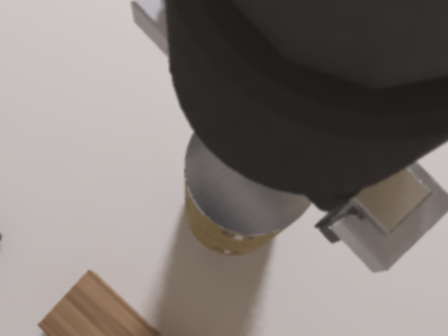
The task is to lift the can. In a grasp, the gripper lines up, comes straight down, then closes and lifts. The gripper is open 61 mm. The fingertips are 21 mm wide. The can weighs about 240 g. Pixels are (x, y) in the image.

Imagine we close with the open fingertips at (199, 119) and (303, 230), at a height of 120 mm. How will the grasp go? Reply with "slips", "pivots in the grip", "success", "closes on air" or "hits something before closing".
success
